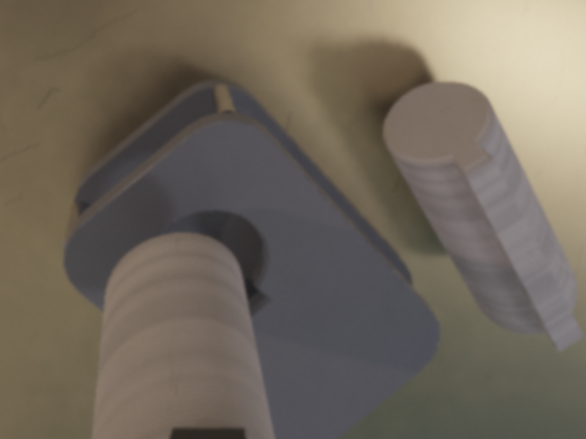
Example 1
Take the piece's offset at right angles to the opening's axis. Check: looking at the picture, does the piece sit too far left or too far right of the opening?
Too far left
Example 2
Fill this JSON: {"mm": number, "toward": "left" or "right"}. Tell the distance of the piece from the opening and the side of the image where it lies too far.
{"mm": 8, "toward": "left"}
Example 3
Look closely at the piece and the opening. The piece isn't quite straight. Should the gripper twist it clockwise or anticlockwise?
anticlockwise
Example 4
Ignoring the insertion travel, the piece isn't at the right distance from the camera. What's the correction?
Move it farther from the camera.
